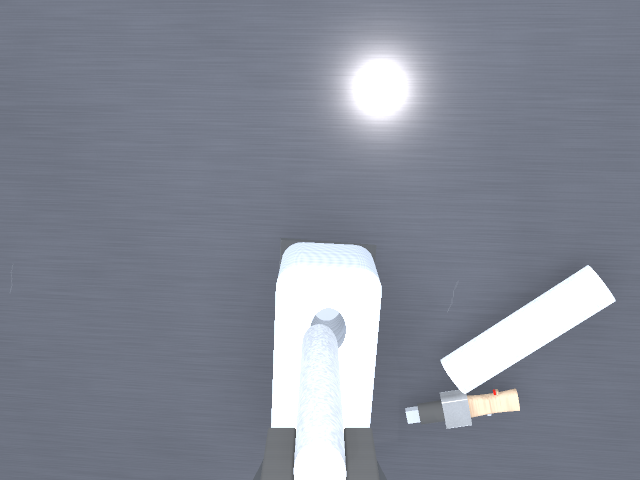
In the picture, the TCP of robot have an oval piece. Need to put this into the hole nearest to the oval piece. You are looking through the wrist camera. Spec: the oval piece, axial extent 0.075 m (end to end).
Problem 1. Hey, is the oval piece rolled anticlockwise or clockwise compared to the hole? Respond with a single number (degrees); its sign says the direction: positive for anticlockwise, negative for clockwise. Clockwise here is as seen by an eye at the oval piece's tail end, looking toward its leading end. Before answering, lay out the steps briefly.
Across its leading end, its midline runs from (302, 347) to (337, 345)
Matched to the hole, that would run from (302, 345) to (337, 347)
So it's rolled about 7° anticlockwise
Final answer: +7
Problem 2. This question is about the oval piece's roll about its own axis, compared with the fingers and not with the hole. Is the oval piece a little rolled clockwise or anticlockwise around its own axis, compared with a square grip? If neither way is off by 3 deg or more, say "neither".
Anticlockwise
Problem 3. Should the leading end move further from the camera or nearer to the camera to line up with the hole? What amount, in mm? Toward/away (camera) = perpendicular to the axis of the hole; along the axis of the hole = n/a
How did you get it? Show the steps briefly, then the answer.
Leading end at (319, 346), hole at (328, 330)
Gap along the axis ≈ 2.2 mm
Pushed straight in, it lands at (319, 343)
Its miss has a component of 13.0 px further from the camera
Scale that way ≈ 2.31 px/mm
Offset = 13.0 / 2.31 = 5.6 mm
Final answer: Nearer, 5.6 mm
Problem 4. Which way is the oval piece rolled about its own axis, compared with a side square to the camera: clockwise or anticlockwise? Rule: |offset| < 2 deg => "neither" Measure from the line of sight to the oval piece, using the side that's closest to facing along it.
Anticlockwise
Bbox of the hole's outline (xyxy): [310, 308, 346, 352]
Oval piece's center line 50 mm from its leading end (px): (319, 419)
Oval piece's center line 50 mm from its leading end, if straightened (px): (319, 419)
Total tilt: 0 deg
